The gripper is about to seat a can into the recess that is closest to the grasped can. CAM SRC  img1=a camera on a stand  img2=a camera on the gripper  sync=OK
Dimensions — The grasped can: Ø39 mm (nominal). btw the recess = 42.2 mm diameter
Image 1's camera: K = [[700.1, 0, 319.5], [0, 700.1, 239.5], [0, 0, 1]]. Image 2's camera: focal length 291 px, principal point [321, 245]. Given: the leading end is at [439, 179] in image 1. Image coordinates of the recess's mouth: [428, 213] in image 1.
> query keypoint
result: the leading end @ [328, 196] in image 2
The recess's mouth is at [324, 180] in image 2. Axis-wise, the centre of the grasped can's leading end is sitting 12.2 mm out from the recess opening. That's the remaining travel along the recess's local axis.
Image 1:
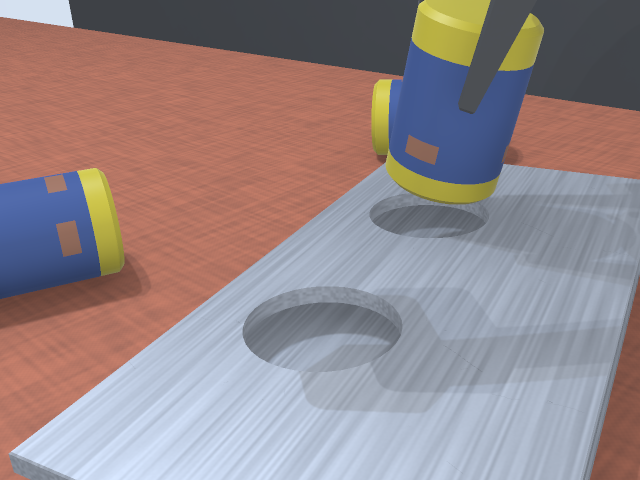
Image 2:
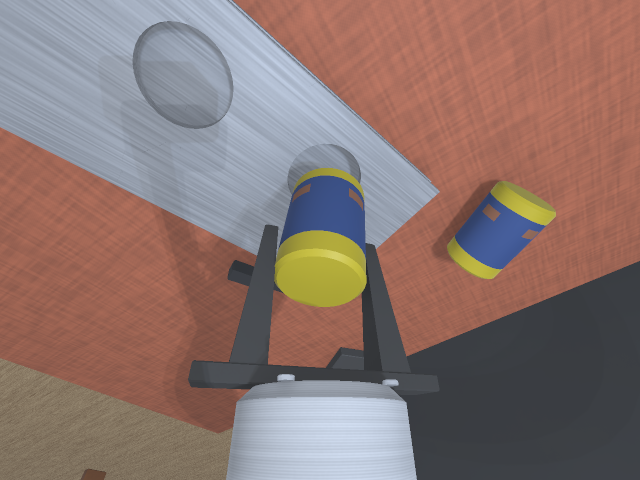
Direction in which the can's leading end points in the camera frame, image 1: [-0.13, 0.83, 0.54]
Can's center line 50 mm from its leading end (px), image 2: [320, 267]
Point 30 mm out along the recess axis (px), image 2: [330, 207]
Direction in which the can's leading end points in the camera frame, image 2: [0.08, -0.73, 0.68]
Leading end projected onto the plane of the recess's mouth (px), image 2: [326, 186]
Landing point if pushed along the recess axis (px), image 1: [438, 211]
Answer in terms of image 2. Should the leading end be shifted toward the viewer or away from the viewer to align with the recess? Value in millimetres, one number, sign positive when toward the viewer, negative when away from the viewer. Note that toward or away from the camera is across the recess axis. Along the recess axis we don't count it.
+4.1
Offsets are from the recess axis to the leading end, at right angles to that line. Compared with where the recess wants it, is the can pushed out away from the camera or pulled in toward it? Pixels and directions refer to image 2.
Pushed out
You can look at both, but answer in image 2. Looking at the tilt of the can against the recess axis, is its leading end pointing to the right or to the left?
Right
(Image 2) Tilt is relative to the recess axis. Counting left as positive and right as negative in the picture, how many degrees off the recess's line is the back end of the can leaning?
11°
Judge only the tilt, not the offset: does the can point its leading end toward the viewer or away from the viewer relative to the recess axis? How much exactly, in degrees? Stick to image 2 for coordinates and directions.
Toward, 6°
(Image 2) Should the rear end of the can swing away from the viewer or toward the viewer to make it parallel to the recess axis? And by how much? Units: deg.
Toward, 6°
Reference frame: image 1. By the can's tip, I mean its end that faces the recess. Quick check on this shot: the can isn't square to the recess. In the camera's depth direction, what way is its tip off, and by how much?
Away from the camera, 6°
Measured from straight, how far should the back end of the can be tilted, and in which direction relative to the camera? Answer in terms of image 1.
6°, away from the camera
